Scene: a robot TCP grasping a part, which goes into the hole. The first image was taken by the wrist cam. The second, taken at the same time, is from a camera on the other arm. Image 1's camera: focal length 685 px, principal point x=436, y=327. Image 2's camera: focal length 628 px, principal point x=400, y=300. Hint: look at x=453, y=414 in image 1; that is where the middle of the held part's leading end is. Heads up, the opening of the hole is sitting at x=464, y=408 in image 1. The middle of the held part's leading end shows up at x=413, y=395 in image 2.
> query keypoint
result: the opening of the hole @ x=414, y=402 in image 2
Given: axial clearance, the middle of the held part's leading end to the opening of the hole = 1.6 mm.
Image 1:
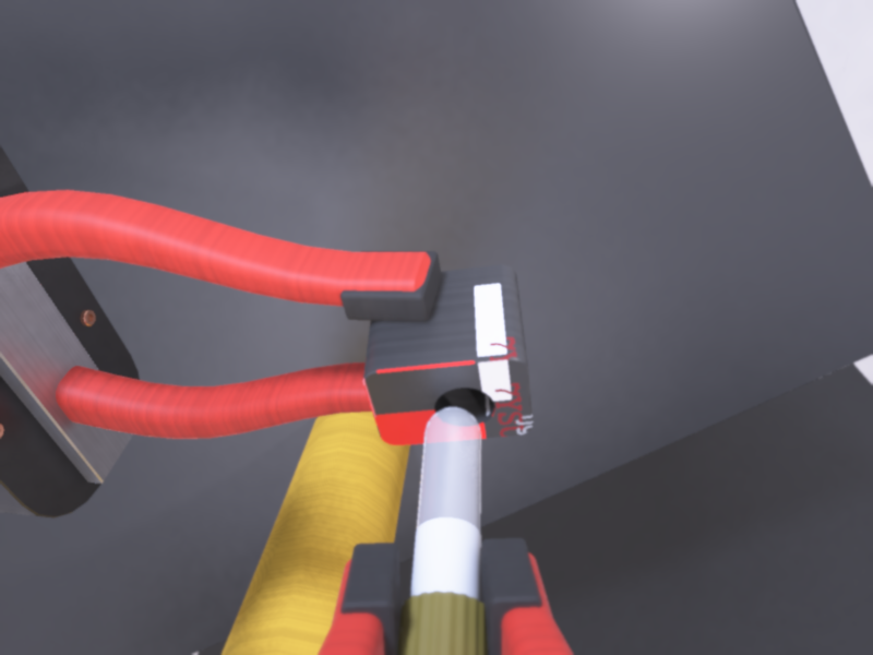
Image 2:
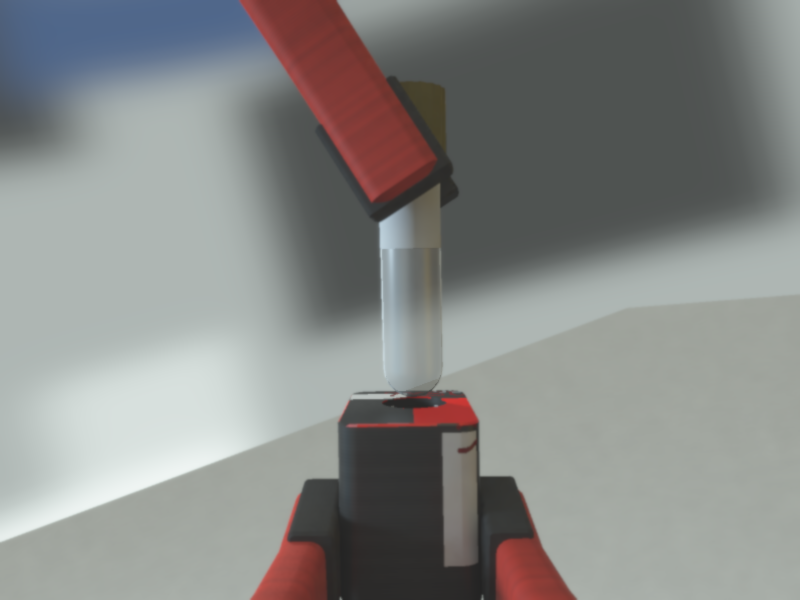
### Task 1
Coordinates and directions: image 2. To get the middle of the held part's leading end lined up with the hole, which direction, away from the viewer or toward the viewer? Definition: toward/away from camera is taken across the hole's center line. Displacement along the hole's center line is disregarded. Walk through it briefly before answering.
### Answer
Image 2: leading end at x=413, y=395, hole at x=414, y=402
Image 1: leading end at x=453, y=414, hole at x=464, y=408
Let g be the gap along the axis, d the offset away from image 2's camera, and s the offset to the right in image 2
s ≈ -0.1 mm
In image 2 it looks 1.2 mm out along the axis: 0.98 g + 0.18 d = 1.2
In image 1 it looks -2.2 mm across the axis (right is positive): 1.0 d + 0.09 s = -2.2
Solving: g = 1.6 mm, d = -2.2 mm
So: away
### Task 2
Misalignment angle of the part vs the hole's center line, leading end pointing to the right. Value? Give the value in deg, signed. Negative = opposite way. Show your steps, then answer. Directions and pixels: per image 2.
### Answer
Leading end at x=413, y=395
50 mm back along its center line: x=408, y=125
If it were straight, that would be at x=408, y=127
The difference has a component of 0.9 px to the left
At about 5.43 px/mm, that's 0.9 / 5.43 = 0.2 mm
Its tail end leans asin(0.2 / 50) = 0° that way
So: 0
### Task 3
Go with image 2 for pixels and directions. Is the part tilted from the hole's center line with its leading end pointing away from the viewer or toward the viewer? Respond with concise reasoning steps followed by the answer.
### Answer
If it were straight, the part would be seen about 80° from end-on
It's seen about 78° from end-on
Its tail end leans 80 - 78 = 2° toward the viewer, so its leading end points away from the viewer
So: away
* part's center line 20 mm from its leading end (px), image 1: x=450, y=498
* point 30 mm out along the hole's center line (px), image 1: x=468, y=539
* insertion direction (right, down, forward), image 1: [0.01, -0.67, 0.74]
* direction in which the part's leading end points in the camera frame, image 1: [0.05, -0.67, 0.74]
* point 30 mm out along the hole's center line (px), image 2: x=411, y=245
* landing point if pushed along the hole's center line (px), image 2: x=413, y=404
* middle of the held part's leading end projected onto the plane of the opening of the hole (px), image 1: x=453, y=408
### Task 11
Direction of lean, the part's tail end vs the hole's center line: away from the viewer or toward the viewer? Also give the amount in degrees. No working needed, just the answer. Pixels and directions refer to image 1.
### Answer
0 degrees
